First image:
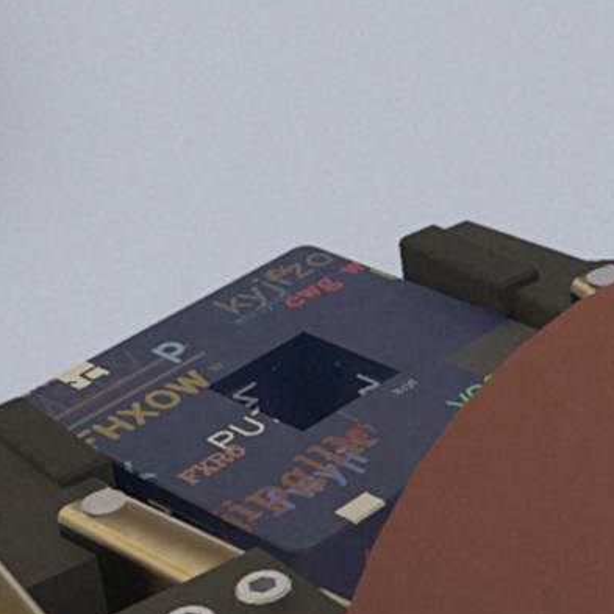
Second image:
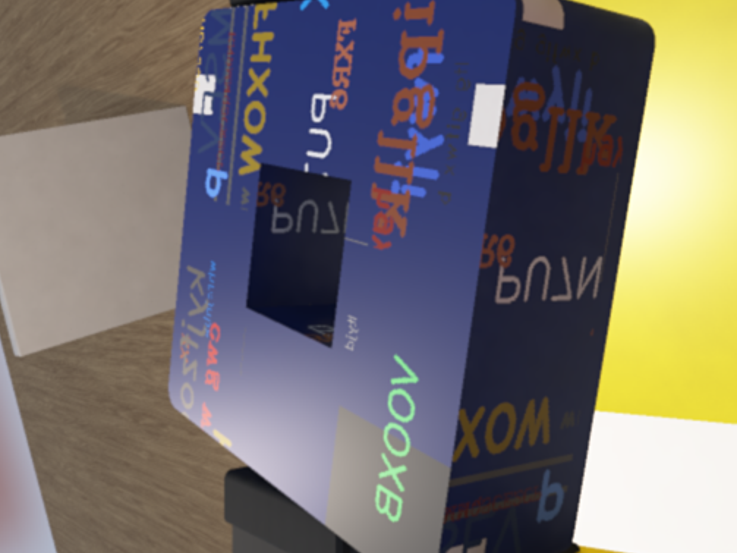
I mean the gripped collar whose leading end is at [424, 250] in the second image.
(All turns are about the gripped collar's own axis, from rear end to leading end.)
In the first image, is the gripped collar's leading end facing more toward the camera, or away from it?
toward
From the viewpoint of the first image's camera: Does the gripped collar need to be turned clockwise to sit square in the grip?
yes
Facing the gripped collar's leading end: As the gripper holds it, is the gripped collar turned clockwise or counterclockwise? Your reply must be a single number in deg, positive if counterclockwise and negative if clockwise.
10
